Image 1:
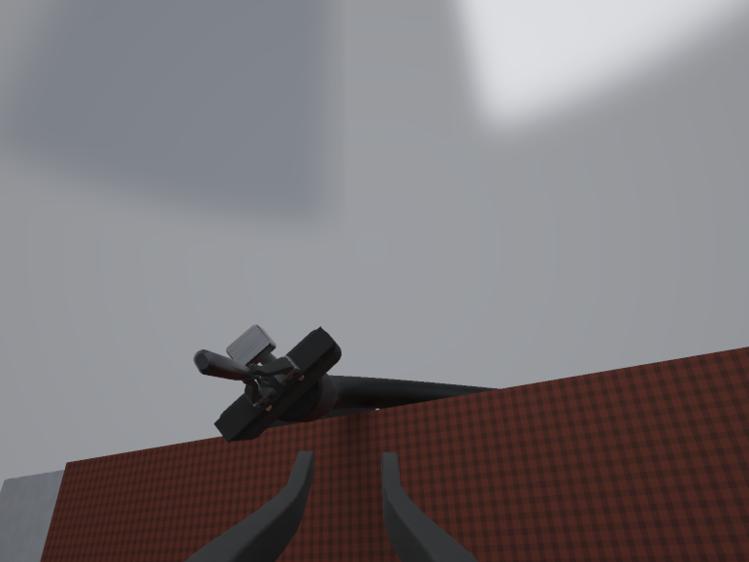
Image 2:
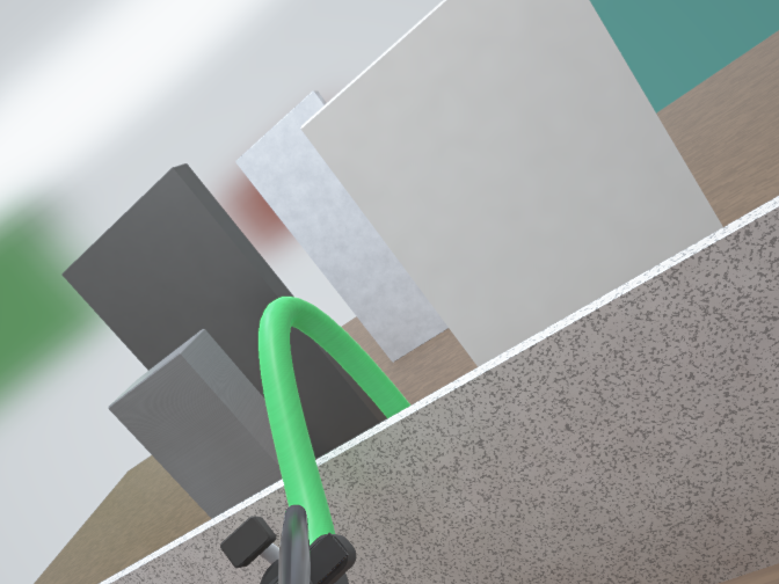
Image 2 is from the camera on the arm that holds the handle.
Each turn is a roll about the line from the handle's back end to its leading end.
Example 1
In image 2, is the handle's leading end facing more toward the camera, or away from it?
away

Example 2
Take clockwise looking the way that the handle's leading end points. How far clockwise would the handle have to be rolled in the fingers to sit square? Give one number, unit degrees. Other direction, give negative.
8

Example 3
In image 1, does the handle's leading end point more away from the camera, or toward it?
toward

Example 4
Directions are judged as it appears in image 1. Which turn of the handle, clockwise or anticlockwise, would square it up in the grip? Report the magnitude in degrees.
8° anticlockwise

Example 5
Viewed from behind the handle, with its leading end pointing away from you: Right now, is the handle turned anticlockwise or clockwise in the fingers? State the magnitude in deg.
8° anticlockwise
